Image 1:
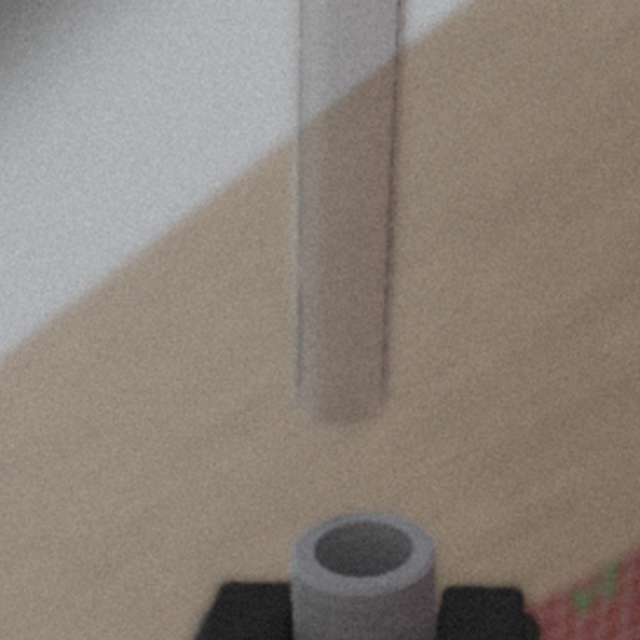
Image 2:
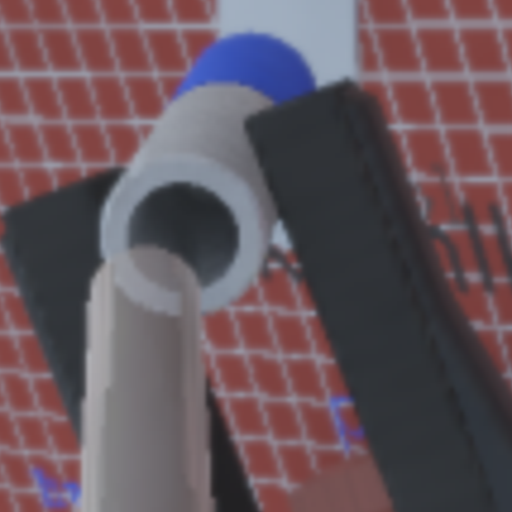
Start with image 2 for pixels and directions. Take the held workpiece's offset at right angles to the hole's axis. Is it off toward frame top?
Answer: No
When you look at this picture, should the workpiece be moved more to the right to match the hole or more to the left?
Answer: right
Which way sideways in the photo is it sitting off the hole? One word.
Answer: left
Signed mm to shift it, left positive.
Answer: -1.0 mm
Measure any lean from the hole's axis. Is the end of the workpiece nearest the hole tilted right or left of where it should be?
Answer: left
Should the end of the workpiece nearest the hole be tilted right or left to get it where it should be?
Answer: right
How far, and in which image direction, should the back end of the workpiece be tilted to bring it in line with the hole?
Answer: 6.4° to the left
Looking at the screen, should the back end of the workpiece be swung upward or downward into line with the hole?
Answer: upward
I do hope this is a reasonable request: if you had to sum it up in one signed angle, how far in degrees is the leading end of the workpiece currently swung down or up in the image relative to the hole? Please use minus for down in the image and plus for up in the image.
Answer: +5.9°
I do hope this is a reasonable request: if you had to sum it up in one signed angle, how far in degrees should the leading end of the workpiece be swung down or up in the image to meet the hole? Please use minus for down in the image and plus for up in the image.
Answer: -5.9°
